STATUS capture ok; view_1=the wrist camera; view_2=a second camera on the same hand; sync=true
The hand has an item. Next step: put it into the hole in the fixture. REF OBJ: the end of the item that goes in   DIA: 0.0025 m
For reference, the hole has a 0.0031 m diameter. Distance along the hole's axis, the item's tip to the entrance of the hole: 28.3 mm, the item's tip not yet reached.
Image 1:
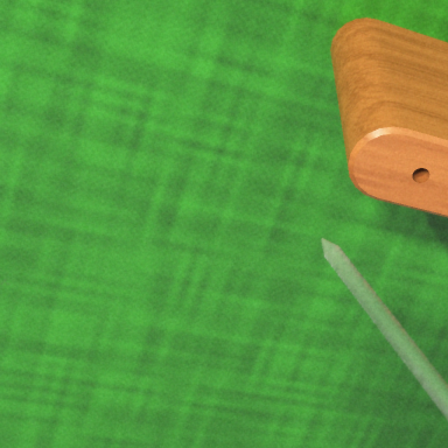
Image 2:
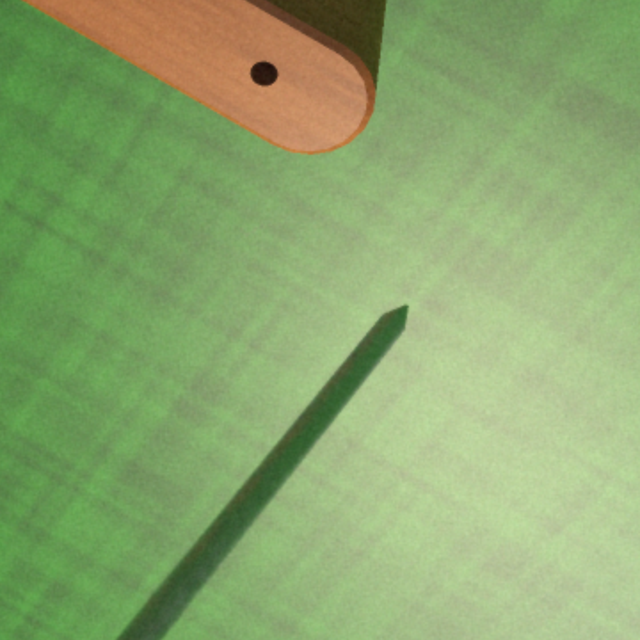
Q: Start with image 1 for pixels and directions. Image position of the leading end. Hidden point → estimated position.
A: x=322, y=239

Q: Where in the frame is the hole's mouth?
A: x=421, y=175

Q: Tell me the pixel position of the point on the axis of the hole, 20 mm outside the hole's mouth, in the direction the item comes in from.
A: x=437, y=239

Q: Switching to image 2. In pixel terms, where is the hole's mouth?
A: x=264, y=73

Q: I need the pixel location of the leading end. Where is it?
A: x=406, y=306

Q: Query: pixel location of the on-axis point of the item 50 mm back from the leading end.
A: x=157, y=616

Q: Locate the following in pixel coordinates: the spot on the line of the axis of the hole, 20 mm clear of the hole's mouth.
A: x=242, y=159

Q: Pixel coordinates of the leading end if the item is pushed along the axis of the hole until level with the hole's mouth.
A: x=415, y=164

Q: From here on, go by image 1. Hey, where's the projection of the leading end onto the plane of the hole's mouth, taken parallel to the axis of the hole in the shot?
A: x=312, y=144

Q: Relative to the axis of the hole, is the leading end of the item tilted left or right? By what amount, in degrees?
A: Left, 19 degrees

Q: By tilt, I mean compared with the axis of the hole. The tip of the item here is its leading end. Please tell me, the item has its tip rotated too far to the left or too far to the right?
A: Too far to the left.

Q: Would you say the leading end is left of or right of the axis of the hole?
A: Left

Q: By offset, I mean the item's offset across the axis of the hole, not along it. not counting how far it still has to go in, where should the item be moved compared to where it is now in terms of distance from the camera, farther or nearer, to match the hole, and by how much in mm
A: farther, 9.7 mm

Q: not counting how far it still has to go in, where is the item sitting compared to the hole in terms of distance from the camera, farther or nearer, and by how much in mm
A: nearer, 9.7 mm

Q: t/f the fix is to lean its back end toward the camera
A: true
